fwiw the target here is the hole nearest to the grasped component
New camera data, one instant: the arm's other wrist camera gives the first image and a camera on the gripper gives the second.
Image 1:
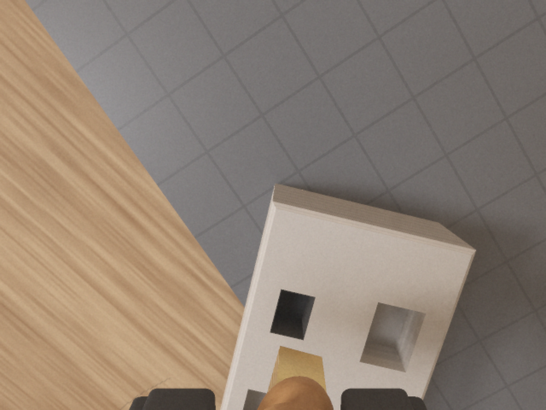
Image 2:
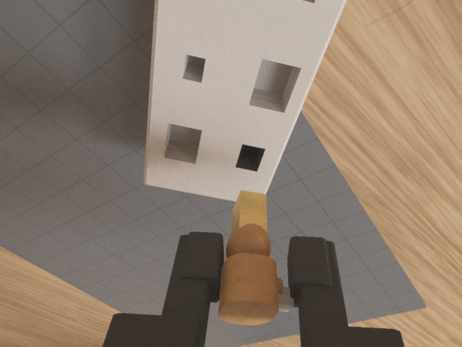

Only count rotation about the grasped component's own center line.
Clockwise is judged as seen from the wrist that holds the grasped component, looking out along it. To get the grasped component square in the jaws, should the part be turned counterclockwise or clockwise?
counterclockwise
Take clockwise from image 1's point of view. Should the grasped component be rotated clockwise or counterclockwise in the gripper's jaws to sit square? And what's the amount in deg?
counterclockwise, 15°
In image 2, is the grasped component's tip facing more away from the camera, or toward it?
away
